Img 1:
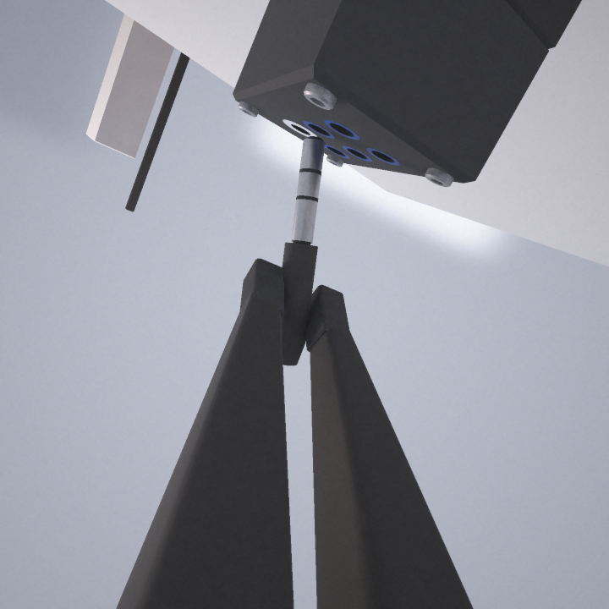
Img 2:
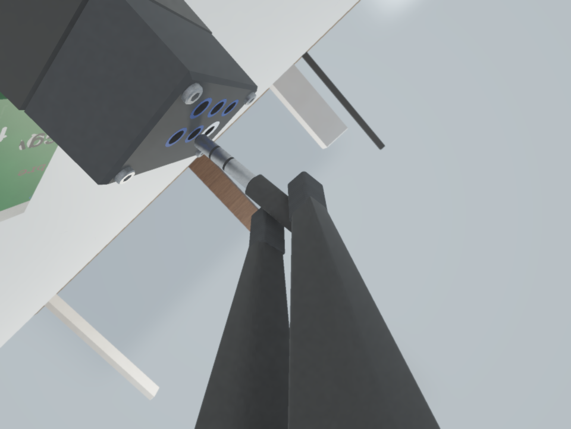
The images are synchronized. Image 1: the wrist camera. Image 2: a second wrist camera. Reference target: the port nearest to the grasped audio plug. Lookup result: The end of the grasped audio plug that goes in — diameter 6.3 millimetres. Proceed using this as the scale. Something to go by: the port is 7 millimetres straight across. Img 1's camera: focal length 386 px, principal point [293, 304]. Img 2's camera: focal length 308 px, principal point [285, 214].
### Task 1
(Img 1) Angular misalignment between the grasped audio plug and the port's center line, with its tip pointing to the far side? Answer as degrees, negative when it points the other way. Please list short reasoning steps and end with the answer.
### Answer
If it were straight, the grasped audio plug would be seen about 81° from end-on
It's seen about 73° from end-on
Its back end leans 81 - 73 = 8° to the near side, so its tip points to the far side
Answer: +8
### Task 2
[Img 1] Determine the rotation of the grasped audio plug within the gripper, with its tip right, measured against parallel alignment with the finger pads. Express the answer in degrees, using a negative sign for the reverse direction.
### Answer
-16
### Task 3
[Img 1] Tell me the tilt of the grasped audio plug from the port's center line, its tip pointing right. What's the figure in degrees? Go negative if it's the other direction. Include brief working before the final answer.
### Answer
Tip at [314, 138]
50 mm back along its center line: [293, 312]
If it were straight, that would be at [243, 293]
The difference has a component of 50.7 px right
At about 3.27 px/mm, that's 50.7 / 3.27 = 15.5 mm
Its back end leans asin(15.5 / 50) = 18° that way, so its tip points left
Answer: -18
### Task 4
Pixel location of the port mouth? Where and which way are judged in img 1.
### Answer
[319, 129]
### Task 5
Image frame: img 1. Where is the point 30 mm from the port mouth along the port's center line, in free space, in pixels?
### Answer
[274, 227]
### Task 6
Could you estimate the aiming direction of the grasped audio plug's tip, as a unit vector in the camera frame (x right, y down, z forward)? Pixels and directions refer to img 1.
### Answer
[0.12, -0.99, -0.10]
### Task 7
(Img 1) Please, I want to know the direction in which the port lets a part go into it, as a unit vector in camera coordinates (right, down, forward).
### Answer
[0.43, -0.87, -0.22]
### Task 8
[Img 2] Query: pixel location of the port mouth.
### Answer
[194, 133]
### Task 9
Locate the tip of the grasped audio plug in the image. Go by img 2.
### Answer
[198, 139]
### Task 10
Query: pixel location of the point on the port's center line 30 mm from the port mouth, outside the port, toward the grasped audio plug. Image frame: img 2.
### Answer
[245, 189]
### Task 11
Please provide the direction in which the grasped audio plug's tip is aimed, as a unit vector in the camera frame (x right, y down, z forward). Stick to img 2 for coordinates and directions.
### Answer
[-0.76, -0.62, 0.20]
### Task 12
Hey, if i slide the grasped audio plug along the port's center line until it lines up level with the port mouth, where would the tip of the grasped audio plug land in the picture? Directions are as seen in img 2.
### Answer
[194, 134]
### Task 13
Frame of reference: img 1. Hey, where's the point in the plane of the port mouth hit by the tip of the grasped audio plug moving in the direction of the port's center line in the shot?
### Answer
[318, 129]
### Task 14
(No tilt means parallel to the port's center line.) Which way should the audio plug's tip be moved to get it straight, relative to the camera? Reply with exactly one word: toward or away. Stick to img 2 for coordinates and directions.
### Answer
toward
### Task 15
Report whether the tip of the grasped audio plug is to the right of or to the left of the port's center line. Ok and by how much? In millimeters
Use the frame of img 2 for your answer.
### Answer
Left, 0.2 mm
